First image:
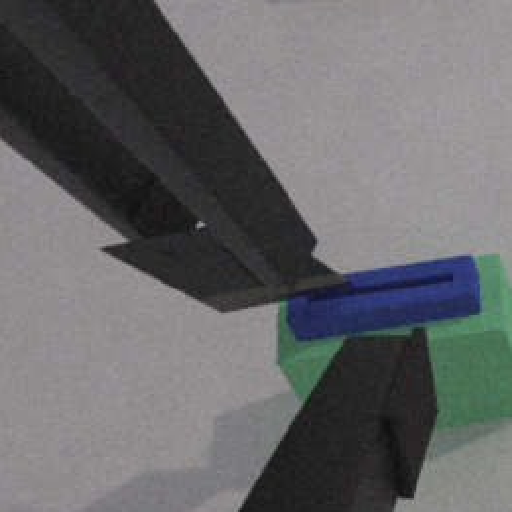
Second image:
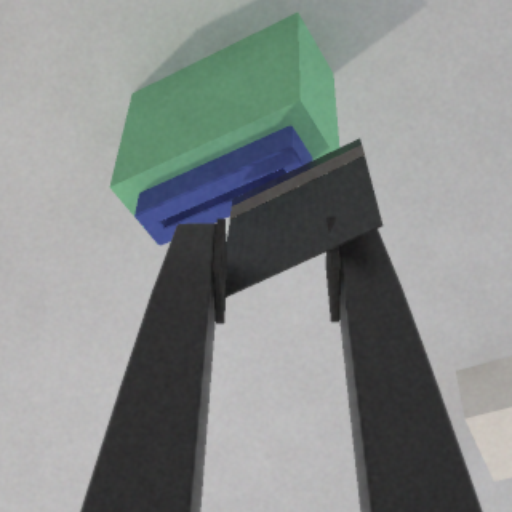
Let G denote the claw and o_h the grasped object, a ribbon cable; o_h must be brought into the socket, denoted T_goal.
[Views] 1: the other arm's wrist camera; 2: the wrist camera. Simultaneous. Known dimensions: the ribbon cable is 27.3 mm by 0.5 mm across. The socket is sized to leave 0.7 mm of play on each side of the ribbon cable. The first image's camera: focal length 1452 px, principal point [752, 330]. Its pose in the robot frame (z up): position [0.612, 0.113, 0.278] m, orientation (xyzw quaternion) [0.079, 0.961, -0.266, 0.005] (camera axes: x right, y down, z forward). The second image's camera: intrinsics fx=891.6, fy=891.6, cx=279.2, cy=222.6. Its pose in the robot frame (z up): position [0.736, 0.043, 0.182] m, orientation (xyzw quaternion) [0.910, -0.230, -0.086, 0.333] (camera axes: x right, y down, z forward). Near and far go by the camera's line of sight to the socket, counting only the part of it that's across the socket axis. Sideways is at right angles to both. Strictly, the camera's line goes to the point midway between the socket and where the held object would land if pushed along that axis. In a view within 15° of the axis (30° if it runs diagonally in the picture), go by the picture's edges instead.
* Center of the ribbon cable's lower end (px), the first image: [288, 299]
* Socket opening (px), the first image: [379, 287]
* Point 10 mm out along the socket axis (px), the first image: [364, 259]
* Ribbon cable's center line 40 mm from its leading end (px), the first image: [179, 234]
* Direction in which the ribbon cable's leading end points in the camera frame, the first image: [0.15, 0.25, 0.96]
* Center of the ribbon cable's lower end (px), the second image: [295, 170]
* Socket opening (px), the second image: [222, 199]
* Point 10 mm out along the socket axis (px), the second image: [219, 232]
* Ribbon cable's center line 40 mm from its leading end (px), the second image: [299, 260]
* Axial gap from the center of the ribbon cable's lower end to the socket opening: 2 mm
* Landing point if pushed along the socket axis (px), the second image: [295, 163]
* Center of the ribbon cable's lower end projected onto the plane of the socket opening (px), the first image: [292, 304]
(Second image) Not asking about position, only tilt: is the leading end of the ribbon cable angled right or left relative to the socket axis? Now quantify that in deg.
Right, 1°
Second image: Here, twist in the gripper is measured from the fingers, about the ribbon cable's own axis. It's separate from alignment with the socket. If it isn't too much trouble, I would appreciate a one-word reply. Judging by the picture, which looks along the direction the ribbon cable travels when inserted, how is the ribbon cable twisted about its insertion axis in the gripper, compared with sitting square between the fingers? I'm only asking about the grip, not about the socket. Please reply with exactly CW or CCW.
CCW
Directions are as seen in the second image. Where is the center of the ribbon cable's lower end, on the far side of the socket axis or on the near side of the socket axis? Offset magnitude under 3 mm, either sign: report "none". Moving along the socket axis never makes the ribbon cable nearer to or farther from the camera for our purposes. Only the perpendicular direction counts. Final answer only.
Near side
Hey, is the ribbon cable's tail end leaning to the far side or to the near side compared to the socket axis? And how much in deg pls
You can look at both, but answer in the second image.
Near side, 17°
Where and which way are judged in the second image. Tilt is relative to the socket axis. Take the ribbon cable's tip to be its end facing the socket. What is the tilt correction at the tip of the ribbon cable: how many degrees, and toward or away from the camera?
17° toward the camera
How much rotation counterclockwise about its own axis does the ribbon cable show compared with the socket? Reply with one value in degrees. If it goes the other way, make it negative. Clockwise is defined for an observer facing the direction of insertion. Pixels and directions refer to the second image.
-1
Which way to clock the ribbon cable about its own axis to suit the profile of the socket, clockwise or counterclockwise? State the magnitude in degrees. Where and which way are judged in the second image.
Counterclockwise, 1°
